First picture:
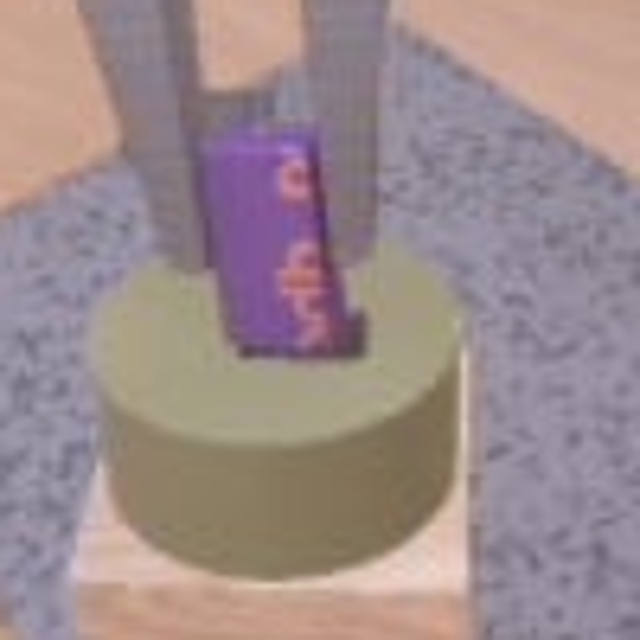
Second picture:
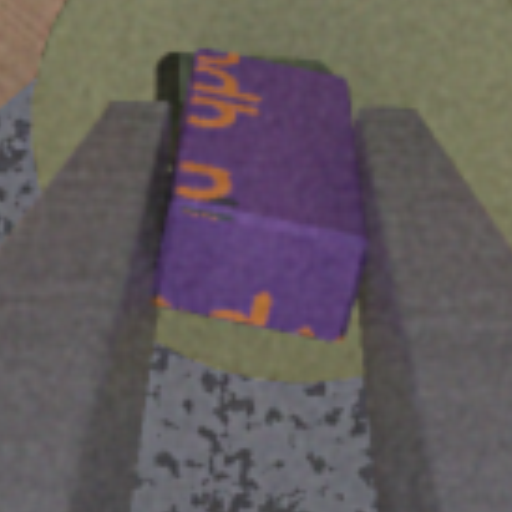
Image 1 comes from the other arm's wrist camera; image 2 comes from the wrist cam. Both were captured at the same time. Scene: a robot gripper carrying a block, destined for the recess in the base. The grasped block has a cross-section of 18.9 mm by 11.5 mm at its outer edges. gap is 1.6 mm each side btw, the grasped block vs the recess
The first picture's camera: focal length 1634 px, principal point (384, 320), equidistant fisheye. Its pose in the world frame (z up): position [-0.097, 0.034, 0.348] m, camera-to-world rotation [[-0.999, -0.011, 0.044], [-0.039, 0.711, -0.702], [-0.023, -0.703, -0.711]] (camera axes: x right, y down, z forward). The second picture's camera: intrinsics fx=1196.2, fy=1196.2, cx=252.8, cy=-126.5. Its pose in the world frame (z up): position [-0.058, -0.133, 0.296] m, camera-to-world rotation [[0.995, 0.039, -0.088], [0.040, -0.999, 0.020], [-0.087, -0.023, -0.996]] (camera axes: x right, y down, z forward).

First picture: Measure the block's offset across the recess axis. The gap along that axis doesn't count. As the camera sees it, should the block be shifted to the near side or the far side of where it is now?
the far side
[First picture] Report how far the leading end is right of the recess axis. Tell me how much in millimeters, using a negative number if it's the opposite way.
-2.8
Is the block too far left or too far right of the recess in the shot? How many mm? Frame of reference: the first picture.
Left, 2.8 mm
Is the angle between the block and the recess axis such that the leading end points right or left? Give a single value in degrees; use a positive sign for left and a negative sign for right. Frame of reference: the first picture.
-4
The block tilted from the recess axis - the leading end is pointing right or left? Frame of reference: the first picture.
right
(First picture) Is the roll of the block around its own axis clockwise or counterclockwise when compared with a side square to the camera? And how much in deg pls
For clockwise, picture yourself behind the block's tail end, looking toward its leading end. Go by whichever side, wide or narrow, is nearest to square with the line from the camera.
21° clockwise
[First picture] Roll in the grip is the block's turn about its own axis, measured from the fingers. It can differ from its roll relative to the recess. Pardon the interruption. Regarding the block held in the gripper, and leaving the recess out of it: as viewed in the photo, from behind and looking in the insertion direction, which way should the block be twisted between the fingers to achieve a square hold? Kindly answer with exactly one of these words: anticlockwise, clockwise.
anticlockwise
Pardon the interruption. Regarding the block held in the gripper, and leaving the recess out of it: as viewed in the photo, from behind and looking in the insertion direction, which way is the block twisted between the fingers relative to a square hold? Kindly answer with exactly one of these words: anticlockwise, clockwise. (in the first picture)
clockwise
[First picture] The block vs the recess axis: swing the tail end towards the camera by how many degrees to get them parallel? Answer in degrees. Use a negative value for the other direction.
7
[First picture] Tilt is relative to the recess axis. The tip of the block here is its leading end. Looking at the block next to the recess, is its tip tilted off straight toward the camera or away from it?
Its tip is tilted off toward the camera.
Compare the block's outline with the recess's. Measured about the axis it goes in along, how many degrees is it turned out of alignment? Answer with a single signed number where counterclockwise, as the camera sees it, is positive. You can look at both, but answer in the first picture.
-11 degrees
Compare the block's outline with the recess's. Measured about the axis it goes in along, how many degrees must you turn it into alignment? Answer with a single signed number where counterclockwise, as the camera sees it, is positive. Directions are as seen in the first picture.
+11 degrees
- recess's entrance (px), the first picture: (303, 334)
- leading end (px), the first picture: (287, 334)
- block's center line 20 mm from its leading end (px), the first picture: (273, 228)
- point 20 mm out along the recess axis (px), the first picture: (298, 235)
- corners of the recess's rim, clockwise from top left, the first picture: (244, 308), (370, 309), (366, 361), (234, 359)
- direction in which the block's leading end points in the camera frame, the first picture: [0.09, 0.87, 0.49]
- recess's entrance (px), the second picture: (242, 113)
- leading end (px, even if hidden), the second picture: (263, 102)
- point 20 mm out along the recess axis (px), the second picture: (223, 178)
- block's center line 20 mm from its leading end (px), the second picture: (261, 185)
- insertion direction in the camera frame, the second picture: [0.09, -0.15, 0.98]
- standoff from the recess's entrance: 1.4 mm
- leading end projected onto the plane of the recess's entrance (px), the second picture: (264, 98)
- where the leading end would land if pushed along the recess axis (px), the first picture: (287, 341)
